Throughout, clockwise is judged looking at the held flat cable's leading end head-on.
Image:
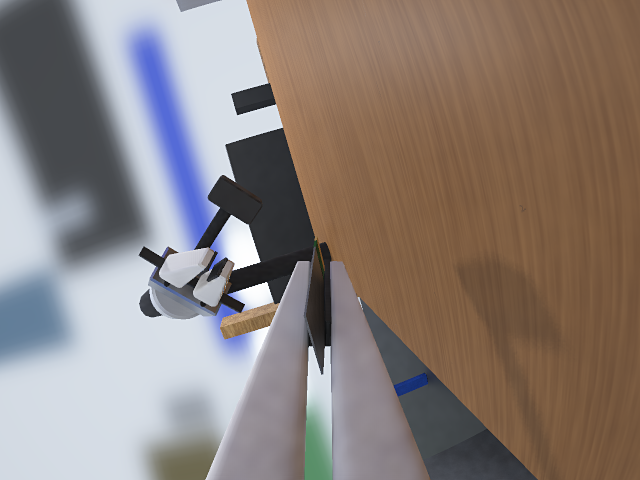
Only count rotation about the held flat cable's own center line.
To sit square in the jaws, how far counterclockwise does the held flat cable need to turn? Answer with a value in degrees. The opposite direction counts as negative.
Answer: 13
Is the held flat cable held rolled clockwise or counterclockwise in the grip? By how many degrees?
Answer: clockwise, 13°
